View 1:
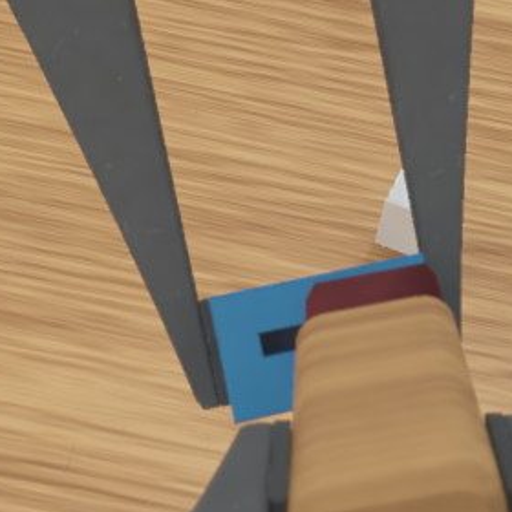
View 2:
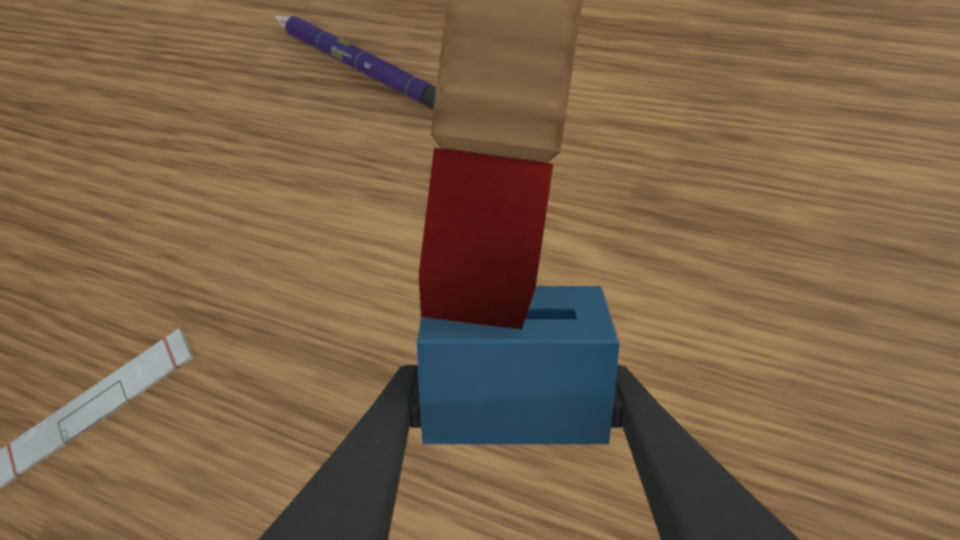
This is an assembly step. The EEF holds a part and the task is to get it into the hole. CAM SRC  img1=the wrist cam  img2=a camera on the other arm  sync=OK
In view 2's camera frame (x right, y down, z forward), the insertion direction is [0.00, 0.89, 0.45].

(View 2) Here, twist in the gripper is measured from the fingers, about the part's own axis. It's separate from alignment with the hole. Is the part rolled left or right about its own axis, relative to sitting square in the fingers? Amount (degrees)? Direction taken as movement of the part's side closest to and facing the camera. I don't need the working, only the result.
9.1° right

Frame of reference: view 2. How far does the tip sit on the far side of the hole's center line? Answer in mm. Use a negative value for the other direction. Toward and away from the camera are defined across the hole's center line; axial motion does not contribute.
-8.2

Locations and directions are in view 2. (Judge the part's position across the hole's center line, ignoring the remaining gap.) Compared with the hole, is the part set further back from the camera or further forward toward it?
Further forward

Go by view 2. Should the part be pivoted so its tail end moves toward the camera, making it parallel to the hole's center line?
yes

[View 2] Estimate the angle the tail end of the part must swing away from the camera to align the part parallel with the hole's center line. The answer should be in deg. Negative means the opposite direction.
-19.9

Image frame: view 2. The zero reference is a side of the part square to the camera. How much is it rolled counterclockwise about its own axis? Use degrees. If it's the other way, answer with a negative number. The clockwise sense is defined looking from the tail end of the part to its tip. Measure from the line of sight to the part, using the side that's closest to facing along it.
1.6

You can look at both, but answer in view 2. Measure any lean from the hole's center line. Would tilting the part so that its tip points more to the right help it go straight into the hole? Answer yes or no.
yes

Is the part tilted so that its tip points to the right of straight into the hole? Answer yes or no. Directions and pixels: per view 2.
no
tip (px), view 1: [369, 274]
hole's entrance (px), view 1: [331, 330]
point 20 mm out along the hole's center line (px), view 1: [340, 331]
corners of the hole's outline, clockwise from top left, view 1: [258, 333], [398, 303], [403, 327], [263, 357]
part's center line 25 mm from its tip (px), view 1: [375, 327]
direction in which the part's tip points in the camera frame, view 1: [-0.02, -0.31, 0.95]
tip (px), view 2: [471, 323]
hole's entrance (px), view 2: [513, 313]
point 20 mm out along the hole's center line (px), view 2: [515, 221]
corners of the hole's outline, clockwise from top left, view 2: [451, 308], [574, 308], [577, 319], [450, 319]
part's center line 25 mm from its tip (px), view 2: [489, 191]
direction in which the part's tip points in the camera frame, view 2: [-0.13, 0.98, 0.12]
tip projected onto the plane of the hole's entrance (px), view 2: [471, 335]
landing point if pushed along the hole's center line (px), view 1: [367, 275]

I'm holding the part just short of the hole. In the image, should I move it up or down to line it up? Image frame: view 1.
down

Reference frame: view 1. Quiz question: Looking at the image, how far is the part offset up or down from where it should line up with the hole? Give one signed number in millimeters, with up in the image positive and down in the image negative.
+9.6 mm

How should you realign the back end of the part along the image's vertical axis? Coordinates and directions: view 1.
Tilt it up
